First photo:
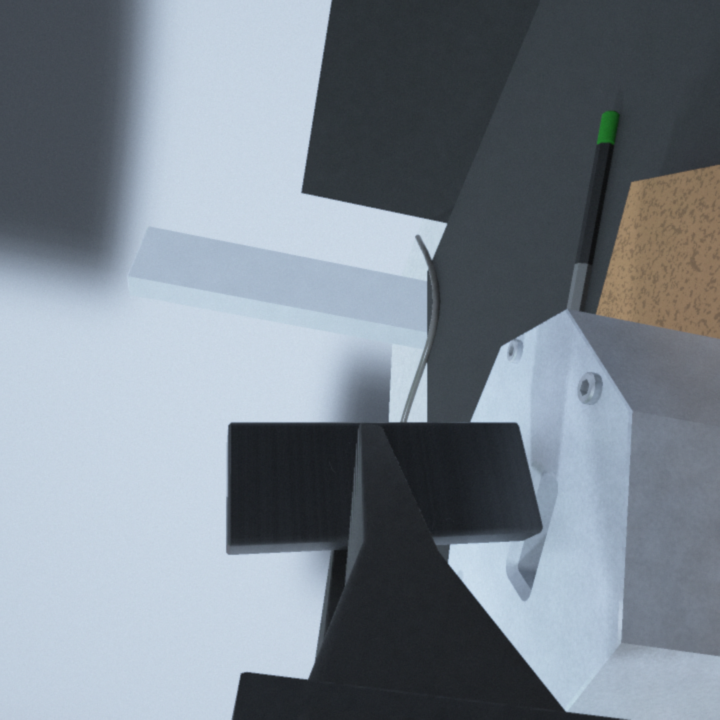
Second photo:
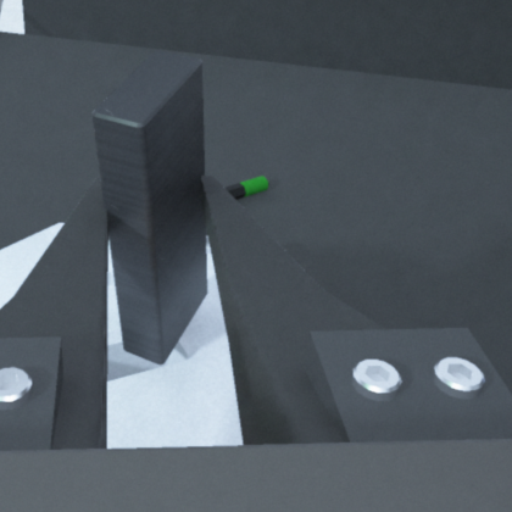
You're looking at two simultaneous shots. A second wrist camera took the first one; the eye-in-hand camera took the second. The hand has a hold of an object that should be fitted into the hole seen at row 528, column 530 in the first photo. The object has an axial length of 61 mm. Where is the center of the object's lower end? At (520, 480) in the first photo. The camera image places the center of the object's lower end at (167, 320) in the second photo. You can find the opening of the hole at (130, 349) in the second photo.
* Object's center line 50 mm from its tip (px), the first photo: (284, 486)
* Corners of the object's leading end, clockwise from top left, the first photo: (500, 438), (518, 423), (543, 529), (522, 539)
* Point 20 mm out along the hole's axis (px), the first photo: (438, 514)
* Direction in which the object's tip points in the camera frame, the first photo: [0.98, 0.02, 0.22]
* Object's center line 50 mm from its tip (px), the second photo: (153, 135)
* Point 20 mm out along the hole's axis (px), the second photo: (129, 273)
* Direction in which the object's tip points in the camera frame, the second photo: [0.08, 0.80, 0.60]
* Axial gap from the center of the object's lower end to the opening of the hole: 3.8 mm
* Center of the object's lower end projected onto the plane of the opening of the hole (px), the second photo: (166, 333)
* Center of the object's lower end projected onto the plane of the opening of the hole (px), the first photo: (537, 483)
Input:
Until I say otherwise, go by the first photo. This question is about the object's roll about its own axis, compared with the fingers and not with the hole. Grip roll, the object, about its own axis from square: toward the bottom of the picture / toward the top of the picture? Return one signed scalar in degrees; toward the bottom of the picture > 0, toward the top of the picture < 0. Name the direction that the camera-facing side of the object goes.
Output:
31
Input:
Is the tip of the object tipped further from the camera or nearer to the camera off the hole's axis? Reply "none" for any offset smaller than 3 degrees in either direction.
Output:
Further
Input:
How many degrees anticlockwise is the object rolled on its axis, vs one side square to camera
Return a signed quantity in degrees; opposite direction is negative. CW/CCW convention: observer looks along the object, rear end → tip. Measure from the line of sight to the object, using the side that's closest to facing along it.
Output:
16
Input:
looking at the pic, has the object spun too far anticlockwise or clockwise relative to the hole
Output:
anticlockwise
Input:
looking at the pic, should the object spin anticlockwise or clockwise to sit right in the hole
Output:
clockwise
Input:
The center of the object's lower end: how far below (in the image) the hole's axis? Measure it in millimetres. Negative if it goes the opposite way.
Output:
-9.5
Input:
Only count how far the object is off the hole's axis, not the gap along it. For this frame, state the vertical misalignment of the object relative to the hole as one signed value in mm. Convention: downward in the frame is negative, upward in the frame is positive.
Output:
+9.5 mm
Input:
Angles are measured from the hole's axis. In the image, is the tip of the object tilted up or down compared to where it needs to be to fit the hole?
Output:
up
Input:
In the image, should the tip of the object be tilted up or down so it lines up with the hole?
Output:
down
